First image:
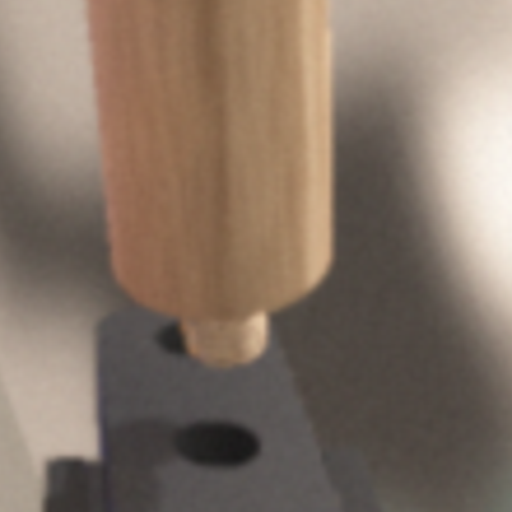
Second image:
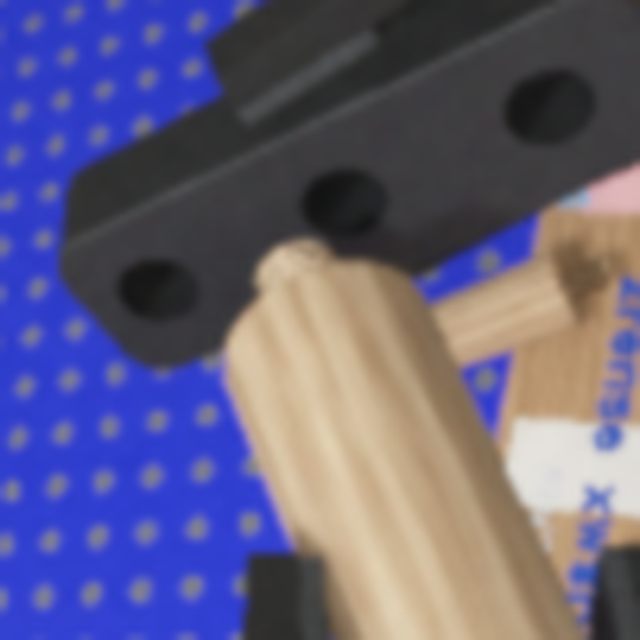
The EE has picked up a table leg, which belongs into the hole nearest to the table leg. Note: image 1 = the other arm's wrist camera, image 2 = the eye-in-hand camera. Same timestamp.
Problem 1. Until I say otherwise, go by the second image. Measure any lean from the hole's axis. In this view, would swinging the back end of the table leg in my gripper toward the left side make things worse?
No

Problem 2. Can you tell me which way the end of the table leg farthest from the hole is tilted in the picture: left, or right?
Right

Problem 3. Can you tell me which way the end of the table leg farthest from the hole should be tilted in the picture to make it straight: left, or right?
Left

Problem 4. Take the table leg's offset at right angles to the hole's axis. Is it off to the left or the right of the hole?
left

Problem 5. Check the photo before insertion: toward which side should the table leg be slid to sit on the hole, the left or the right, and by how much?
The right, 6.5 mm

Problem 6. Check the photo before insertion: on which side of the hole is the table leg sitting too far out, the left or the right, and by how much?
The left, 6.5 mm

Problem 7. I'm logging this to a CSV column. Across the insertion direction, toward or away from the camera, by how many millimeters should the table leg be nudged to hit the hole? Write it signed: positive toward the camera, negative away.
1.5
